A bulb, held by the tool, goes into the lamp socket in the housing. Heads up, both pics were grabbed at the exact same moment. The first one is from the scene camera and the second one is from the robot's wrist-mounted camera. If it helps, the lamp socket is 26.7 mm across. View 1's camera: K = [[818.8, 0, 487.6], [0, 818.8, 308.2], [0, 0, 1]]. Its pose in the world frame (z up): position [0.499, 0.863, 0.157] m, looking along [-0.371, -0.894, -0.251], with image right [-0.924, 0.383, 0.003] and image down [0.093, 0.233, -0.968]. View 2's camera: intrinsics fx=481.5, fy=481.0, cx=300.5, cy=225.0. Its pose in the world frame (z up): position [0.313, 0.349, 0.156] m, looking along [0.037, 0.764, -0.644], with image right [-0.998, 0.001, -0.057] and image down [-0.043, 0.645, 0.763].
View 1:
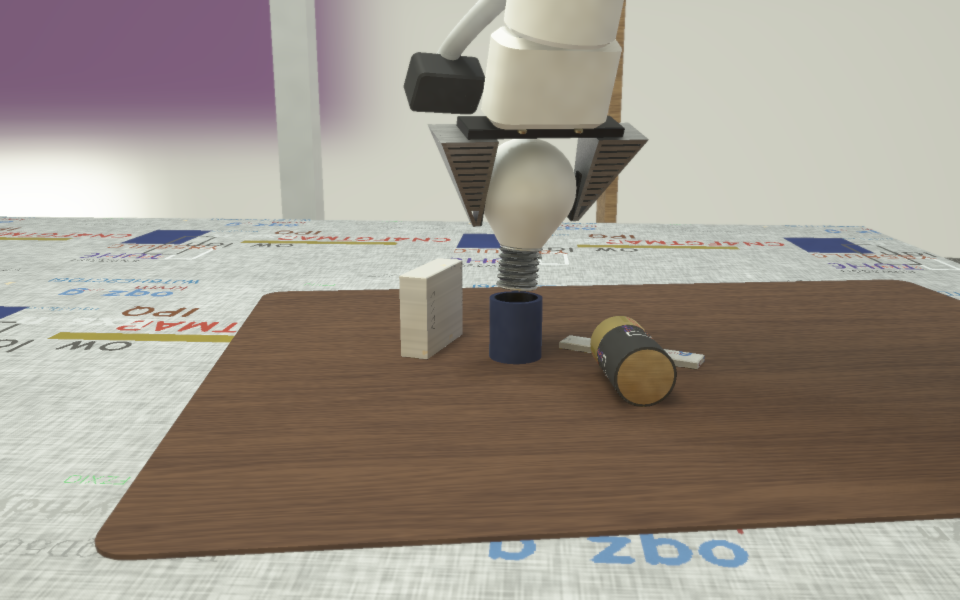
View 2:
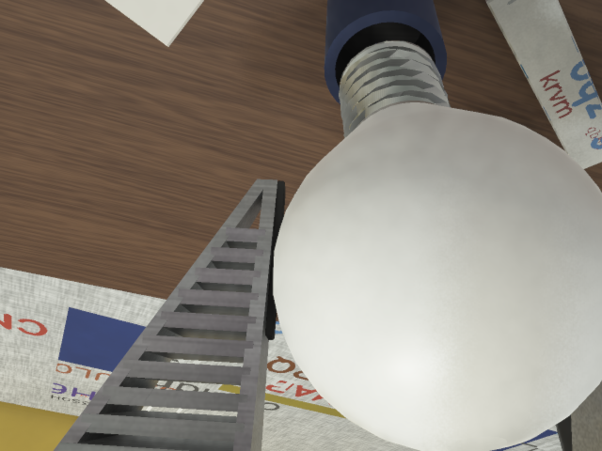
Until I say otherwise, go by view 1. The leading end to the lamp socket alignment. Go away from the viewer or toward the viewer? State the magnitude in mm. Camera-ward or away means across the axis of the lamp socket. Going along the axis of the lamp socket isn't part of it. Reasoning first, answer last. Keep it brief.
View 1: leading end at (516, 287), lamp socket at (516, 297)
View 2: leading end at (387, 83), lamp socket at (384, 69)
Let g be the gap along the axis, d the offset away from view 1's camera, and s the offset to the right in view 1
s ≈ 0.3 mm
In view 1 it looks 6.2 mm out along the axis: 0.97 g + 0.24 d = 6.2
In view 2 it looks 3.5 mm out along the axis: 0.53 g - 0.68 d + 0.51 s = 3.5
Solving: g = 6.4 mm, d = 0.1 mm
Answer: toward, 0.1 mm
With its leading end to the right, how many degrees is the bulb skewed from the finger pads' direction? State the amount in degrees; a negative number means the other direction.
-5
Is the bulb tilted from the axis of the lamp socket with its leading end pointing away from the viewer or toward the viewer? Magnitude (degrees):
toward, 2°
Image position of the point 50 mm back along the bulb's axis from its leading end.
(524, 204)
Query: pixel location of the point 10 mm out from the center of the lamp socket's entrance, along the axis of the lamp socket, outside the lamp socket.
(516, 281)
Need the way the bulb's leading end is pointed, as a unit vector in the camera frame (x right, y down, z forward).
[-0.09, 0.97, 0.23]
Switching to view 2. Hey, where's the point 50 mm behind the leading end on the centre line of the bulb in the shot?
(424, 232)
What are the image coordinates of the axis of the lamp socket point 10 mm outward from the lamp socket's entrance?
(386, 91)
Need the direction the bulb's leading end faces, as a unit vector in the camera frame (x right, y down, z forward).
[-0.03, -0.77, 0.64]
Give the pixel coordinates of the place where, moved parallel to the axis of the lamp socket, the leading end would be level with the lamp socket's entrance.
(385, 70)
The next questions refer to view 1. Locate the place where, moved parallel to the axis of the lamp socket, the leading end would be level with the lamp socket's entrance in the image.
(516, 297)
